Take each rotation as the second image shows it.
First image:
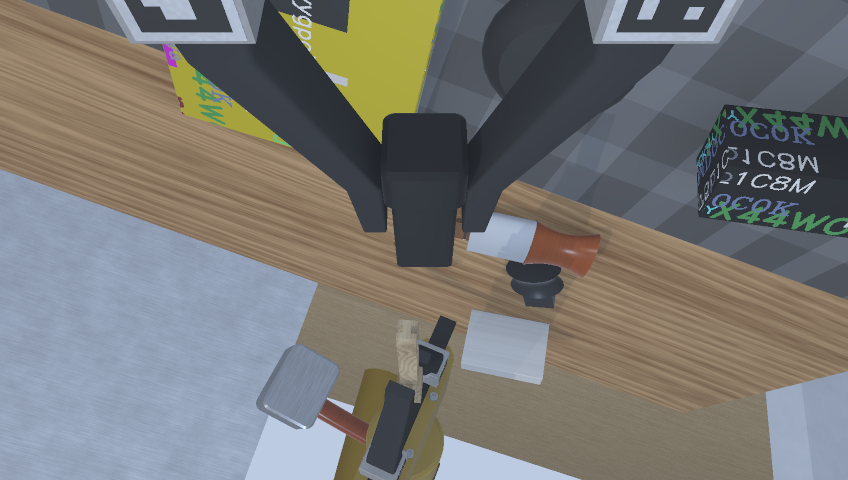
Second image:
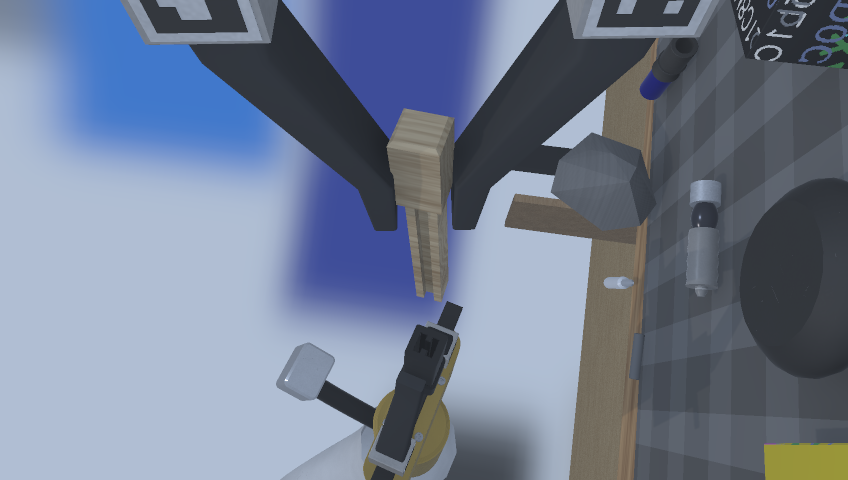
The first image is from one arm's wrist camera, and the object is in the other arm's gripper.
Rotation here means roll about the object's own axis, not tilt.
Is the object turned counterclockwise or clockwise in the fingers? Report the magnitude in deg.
18 degrees clockwise
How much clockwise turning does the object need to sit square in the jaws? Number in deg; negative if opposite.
-18
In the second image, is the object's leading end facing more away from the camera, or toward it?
Away
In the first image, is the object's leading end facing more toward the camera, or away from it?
Toward
